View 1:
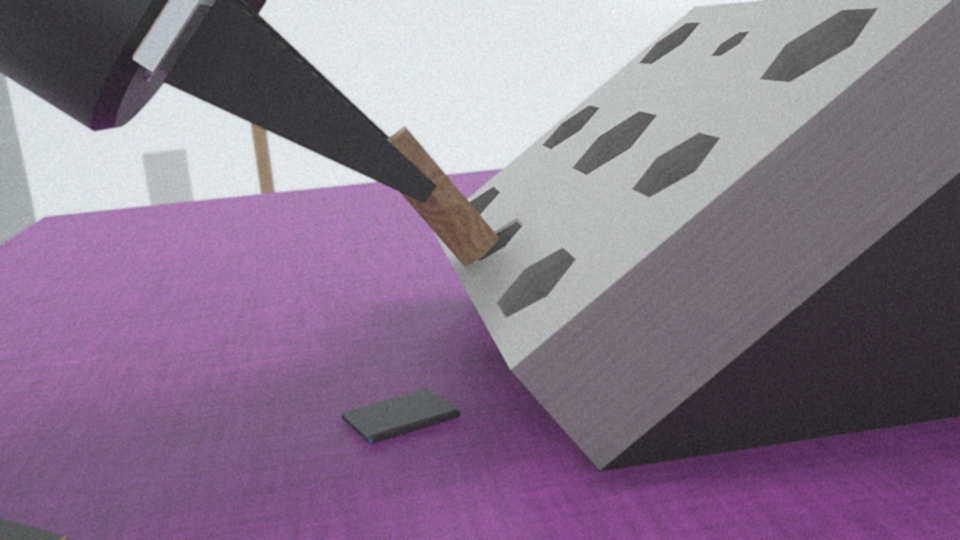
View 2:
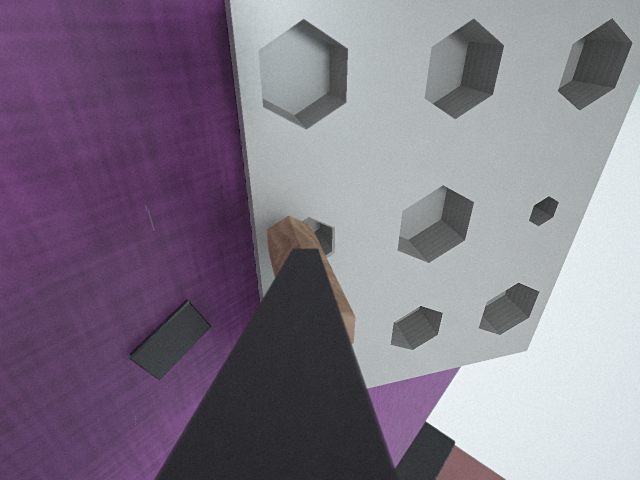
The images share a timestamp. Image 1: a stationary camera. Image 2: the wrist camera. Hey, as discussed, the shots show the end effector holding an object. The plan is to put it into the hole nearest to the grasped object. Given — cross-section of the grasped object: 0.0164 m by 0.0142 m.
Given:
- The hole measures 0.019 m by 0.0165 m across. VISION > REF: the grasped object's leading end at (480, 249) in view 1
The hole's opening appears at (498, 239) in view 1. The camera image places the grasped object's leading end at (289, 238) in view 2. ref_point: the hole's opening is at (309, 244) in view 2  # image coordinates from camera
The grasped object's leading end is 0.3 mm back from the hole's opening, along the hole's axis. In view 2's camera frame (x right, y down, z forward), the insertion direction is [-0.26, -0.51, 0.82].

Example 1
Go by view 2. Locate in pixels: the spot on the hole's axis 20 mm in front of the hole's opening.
(324, 279)
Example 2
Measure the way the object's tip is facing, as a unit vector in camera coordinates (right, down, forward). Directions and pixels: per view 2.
[-0.26, -0.50, 0.83]
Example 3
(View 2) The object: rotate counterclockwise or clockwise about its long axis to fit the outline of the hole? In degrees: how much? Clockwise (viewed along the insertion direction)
1° counterclockwise
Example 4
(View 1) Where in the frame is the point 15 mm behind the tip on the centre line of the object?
(450, 214)
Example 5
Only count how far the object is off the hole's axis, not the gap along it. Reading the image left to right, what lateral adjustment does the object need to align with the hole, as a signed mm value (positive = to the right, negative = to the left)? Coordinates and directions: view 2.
+5 mm
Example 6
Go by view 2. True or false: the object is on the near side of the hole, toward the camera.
True
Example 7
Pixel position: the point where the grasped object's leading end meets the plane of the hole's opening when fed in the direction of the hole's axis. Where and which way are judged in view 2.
(289, 237)
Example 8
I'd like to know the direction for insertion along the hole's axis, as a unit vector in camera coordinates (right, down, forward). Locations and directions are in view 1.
[0.62, 0.72, 0.30]
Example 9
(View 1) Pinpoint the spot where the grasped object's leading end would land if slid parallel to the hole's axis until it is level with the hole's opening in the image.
(480, 250)
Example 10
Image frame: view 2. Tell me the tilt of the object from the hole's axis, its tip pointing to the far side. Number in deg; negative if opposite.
1
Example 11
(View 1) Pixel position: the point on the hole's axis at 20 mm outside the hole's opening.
(458, 191)
